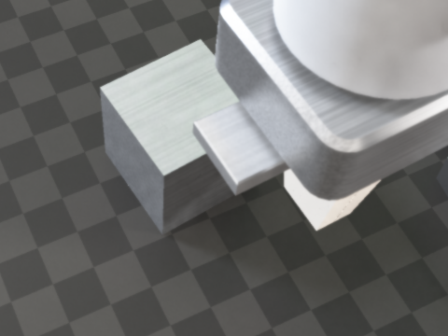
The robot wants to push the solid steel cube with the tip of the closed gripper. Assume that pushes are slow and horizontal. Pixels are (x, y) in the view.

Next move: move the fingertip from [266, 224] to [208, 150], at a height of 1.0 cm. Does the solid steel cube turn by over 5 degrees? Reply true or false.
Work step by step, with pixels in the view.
In the view, it goes mostly up.
The center of mass is at [181, 137]. Projected to the push's height, it's at [180, 153].
The push's line passes right of the center of mass.
Pushing up, right of the center of mass, turns it counterclockwise.
Answer: true
